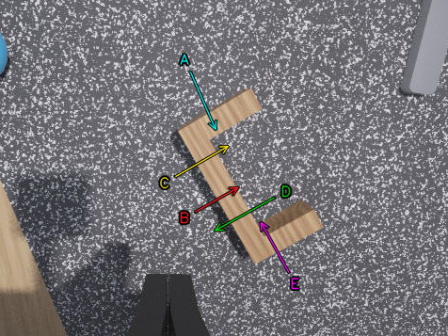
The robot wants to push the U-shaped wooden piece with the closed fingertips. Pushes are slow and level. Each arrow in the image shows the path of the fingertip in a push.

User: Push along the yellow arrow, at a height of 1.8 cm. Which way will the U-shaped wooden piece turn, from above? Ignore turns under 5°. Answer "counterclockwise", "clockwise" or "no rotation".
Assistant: clockwise
